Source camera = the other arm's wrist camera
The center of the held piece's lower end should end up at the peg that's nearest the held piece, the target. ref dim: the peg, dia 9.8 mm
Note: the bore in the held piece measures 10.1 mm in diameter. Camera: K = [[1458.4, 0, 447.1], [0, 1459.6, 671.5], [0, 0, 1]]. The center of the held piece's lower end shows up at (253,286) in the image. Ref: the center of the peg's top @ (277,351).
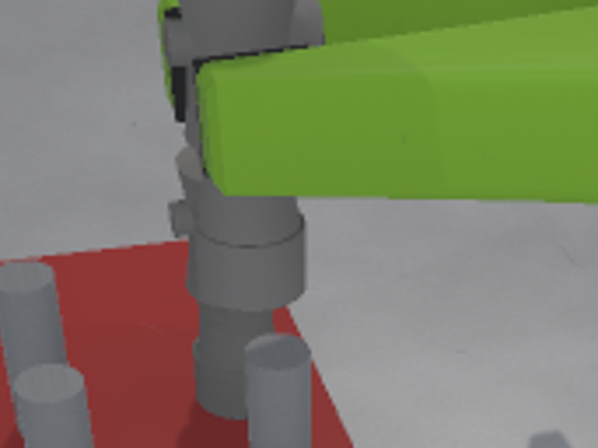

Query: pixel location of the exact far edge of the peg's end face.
(276,333)
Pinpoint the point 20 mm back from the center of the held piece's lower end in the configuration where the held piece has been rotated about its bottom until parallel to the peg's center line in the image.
(247,152)
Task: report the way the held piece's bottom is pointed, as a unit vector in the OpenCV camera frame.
[-0.04, 0.73, 0.68]
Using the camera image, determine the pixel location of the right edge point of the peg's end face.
(310,351)
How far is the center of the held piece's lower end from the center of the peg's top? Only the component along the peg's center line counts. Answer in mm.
11.1 mm
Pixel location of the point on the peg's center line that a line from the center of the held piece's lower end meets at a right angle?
(275,285)
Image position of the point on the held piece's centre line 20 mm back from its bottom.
(245,149)
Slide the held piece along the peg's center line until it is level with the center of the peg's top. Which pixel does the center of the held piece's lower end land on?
(256,352)
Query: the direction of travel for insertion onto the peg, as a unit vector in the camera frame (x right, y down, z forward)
[-0.05, 0.70, 0.71]
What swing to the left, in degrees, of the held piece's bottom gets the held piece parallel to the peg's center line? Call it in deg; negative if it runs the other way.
1
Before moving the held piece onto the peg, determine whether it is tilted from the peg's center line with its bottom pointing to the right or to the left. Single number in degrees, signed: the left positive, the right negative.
-1
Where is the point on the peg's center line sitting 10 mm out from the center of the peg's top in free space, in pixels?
(275,292)
